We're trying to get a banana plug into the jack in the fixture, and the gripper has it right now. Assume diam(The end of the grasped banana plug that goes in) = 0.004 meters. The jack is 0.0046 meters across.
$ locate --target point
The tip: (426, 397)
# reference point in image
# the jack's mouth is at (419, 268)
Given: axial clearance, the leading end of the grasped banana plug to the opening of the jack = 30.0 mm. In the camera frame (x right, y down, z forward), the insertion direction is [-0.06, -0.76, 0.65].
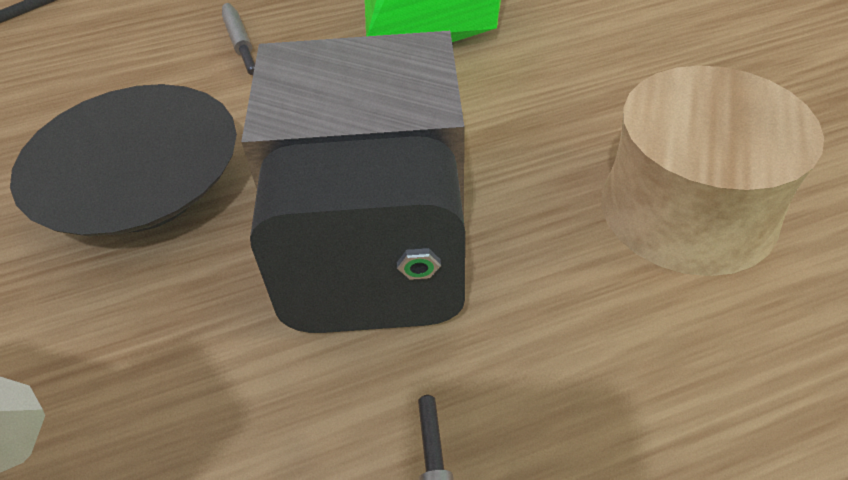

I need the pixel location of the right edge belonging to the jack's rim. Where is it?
(428, 267)
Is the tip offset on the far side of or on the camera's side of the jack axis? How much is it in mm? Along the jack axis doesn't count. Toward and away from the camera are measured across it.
far side, 9 mm
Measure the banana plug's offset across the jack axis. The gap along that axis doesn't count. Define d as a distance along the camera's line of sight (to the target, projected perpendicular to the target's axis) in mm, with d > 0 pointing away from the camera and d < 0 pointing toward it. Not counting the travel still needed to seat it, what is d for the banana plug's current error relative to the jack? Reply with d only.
9
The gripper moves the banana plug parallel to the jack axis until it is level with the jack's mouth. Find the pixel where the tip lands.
(419, 290)
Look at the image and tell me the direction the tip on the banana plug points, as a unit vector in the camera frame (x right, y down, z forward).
[-0.11, -0.78, 0.62]
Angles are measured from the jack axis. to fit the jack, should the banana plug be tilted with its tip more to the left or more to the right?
right
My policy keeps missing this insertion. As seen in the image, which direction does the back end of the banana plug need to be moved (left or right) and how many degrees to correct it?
Left, 3 degrees
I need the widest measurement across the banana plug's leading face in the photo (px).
12 px
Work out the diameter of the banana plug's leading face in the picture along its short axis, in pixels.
5 px
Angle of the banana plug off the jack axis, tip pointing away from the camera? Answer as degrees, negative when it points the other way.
-2
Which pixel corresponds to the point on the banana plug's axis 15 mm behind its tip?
(434, 462)
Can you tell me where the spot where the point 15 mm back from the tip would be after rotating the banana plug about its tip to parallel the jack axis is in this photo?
(430, 461)
